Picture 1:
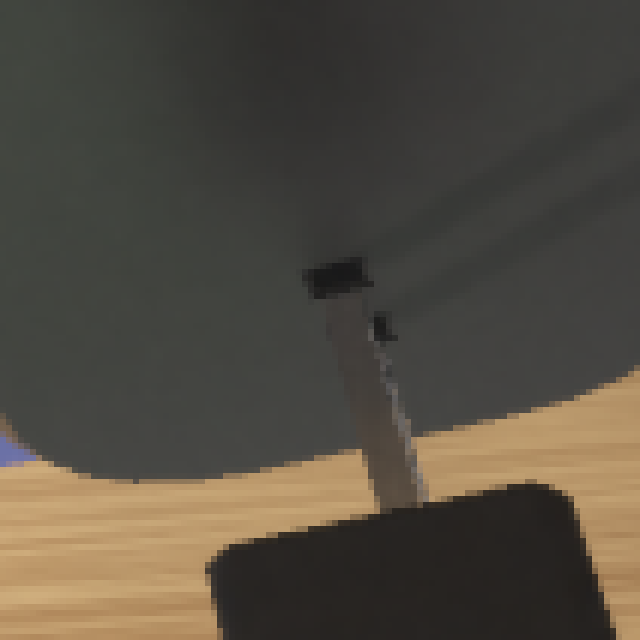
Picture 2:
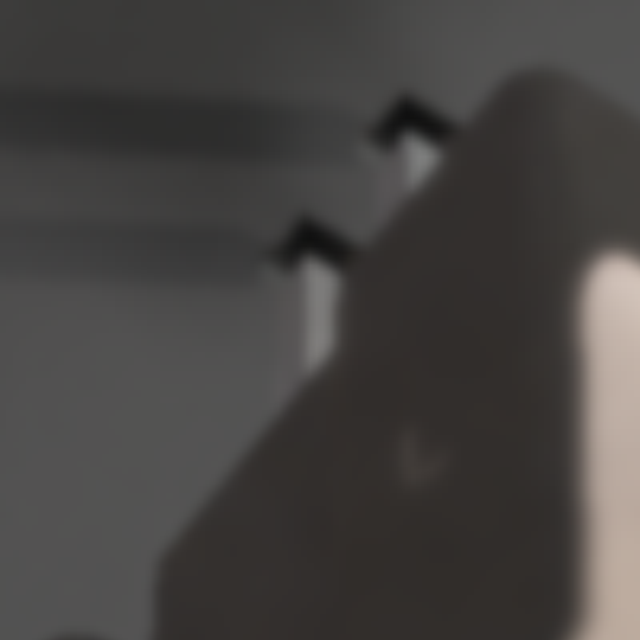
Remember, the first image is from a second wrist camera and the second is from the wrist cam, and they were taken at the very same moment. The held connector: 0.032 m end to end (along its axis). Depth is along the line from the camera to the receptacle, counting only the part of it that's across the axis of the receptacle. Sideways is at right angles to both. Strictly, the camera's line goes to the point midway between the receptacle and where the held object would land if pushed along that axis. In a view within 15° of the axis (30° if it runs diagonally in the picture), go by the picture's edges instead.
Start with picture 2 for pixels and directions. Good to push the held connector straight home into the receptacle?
Yes. It's lined up and straight, so guide it straight in.
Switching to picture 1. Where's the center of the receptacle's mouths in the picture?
(350,306)
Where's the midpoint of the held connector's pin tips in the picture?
(356,334)
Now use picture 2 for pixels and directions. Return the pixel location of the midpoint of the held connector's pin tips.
(363,227)
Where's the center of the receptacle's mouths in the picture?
(360,200)
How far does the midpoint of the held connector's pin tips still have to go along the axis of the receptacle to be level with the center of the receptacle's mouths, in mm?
1.4 mm
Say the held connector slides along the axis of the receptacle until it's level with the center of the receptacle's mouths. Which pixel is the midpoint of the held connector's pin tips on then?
(362,201)
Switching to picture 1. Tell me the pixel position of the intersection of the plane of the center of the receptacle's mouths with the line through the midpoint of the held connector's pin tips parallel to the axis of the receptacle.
(348,307)
